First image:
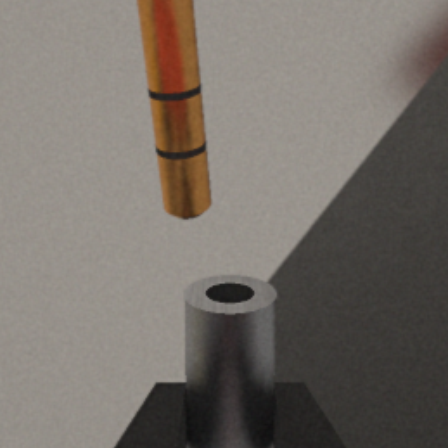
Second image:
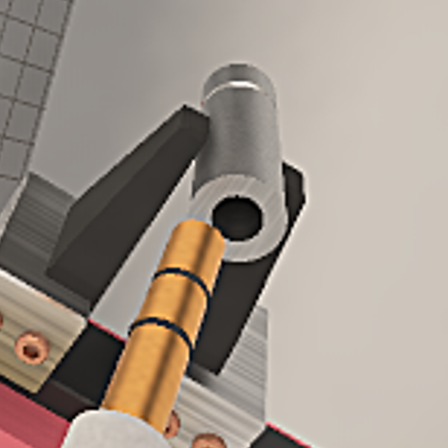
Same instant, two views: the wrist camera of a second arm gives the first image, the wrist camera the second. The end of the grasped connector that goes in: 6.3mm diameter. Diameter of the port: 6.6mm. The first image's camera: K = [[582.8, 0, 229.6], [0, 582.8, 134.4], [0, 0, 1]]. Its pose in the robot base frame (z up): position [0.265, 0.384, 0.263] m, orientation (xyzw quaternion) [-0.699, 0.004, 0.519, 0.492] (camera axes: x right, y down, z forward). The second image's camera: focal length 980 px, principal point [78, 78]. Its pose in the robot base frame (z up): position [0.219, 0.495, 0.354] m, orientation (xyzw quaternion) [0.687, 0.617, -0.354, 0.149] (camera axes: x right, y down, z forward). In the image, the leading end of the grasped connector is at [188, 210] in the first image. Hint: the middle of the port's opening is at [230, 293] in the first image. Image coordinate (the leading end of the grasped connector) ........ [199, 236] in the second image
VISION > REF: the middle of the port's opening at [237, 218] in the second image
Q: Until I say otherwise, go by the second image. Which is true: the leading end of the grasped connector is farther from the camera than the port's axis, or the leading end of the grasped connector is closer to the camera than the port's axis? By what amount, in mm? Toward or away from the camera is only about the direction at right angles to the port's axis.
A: Closer, 3.4 mm
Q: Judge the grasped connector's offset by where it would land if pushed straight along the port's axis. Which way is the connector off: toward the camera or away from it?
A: Toward the camera, 3.4 mm.
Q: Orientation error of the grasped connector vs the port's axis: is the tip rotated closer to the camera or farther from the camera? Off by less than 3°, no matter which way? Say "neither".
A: Closer
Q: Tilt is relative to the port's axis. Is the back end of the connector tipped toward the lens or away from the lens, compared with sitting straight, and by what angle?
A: Away from the lens, 11°
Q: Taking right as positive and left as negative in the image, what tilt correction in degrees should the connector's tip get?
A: -11°
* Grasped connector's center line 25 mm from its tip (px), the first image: [167, 21]
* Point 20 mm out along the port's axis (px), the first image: [230, 144]
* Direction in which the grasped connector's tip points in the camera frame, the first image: [0.07, 0.91, 0.40]
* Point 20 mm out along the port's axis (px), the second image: [236, 309]
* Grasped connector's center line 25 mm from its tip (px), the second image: [137, 405]
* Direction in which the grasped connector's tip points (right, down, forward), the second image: [0.33, -0.51, 0.79]
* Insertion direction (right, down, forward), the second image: [0.15, -0.35, 0.92]
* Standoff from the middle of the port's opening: 11.1 mm
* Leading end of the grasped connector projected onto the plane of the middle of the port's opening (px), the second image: [203, 192]
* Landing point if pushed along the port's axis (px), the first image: [189, 290]
